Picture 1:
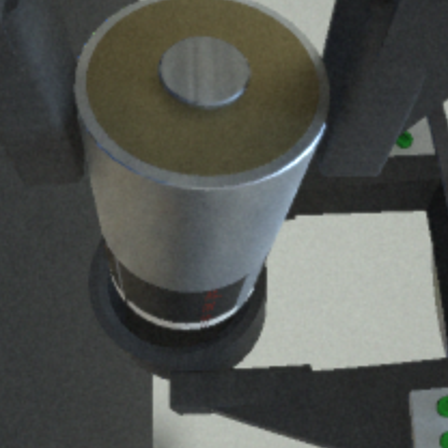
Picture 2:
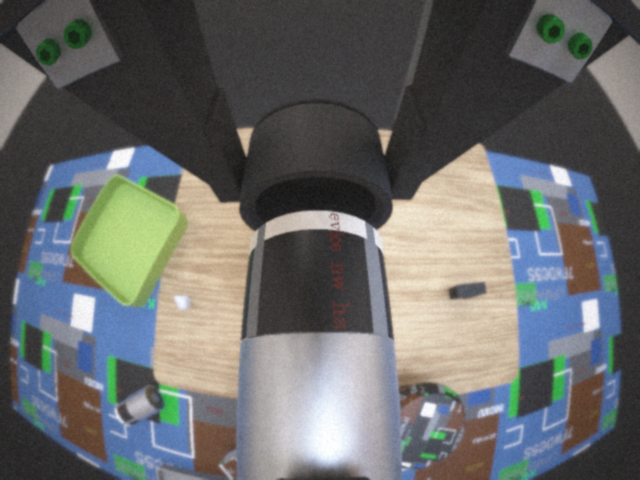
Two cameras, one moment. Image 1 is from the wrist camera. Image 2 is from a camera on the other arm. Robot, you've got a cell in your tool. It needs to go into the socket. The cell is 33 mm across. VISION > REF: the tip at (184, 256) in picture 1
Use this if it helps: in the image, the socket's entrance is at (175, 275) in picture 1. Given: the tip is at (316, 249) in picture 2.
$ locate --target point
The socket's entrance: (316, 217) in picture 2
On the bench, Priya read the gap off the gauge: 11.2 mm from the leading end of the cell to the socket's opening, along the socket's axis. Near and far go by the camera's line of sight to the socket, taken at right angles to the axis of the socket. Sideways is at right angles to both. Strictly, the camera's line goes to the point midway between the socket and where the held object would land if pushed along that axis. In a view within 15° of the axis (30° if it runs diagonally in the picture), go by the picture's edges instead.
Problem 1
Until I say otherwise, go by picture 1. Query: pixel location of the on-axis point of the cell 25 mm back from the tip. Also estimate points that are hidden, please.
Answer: (190, 204)
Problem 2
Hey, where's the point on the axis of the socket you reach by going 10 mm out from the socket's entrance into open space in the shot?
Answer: (169, 259)
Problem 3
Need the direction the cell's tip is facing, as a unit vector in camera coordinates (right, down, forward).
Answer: [-0.09, 0.37, 0.92]
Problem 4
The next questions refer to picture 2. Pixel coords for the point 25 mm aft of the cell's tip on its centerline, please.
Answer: (317, 350)
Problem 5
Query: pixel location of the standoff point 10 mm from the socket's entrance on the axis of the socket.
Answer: (316, 250)
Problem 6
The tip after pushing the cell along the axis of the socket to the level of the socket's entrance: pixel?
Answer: (315, 210)
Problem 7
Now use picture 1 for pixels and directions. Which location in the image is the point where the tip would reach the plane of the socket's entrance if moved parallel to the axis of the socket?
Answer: (190, 273)
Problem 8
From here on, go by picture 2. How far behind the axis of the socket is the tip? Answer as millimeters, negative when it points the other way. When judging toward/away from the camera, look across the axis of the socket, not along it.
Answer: -3.5
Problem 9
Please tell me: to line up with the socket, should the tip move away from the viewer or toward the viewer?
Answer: away
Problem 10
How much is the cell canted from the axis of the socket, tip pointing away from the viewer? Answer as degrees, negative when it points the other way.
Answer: +9.4
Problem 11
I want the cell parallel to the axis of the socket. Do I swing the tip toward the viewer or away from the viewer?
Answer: toward
